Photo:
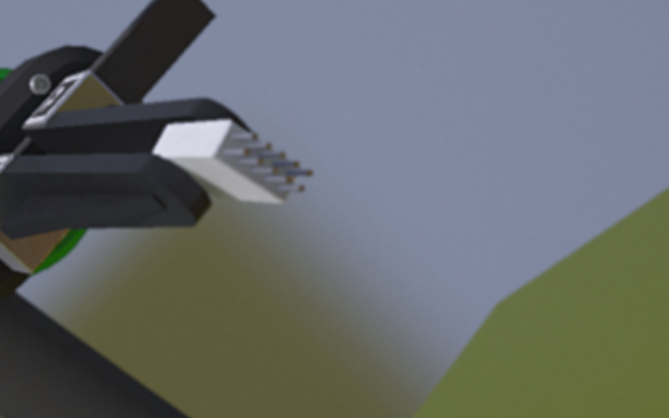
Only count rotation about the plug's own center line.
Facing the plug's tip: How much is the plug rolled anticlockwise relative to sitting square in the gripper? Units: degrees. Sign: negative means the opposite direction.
13

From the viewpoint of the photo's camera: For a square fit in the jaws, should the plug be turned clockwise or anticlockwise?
clockwise

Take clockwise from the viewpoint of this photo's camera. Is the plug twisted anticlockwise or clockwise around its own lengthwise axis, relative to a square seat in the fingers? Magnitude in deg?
13 degrees anticlockwise
